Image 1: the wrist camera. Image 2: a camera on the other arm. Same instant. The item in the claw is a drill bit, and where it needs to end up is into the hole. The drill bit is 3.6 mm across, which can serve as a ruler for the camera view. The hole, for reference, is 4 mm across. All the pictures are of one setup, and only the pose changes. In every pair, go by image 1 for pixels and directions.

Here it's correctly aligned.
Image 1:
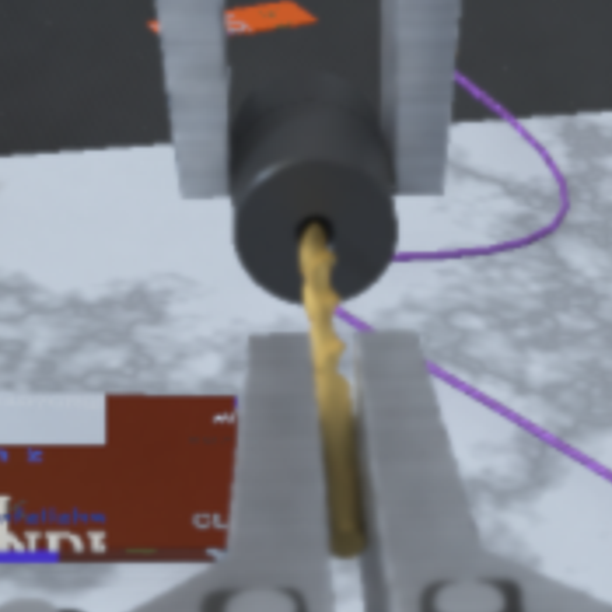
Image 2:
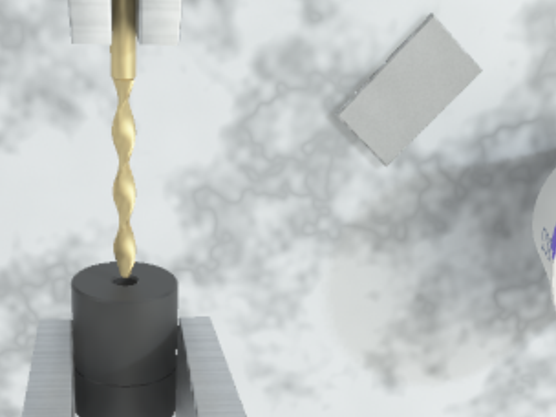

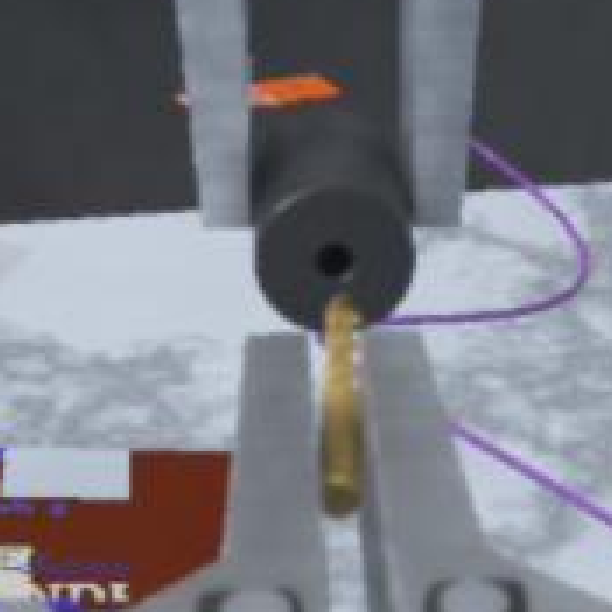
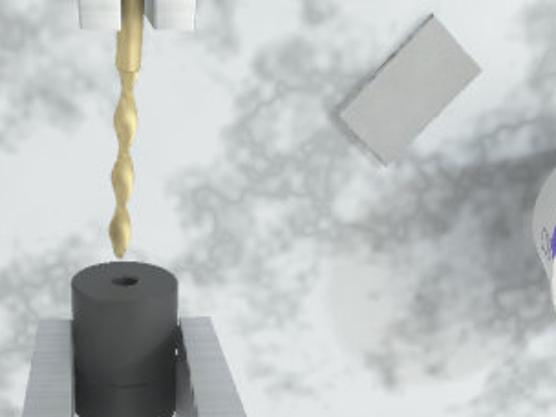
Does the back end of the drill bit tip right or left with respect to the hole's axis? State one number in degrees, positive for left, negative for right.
2.1
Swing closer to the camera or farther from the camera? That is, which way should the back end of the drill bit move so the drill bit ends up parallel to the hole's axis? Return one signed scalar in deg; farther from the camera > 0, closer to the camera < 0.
9.7
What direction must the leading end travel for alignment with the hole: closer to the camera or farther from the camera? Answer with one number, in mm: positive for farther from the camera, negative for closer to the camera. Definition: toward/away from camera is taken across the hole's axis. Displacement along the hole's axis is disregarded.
-3.7

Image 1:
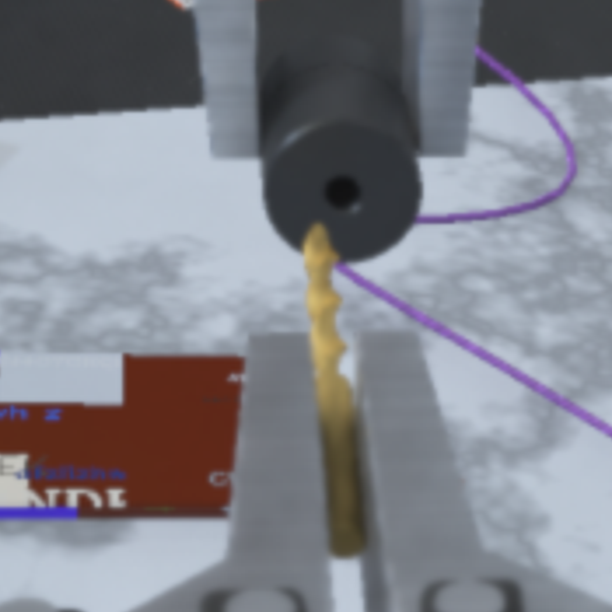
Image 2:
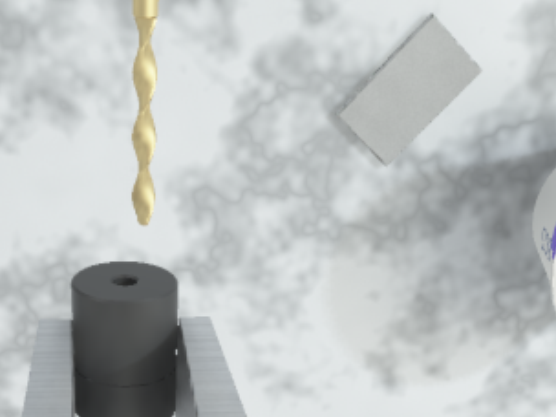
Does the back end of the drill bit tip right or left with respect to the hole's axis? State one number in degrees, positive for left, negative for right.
0.3
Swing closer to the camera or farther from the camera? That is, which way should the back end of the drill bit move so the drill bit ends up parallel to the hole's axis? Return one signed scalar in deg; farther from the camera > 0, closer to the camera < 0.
1.0
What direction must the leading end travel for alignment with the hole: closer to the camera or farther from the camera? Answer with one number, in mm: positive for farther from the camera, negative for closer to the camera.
-0.2
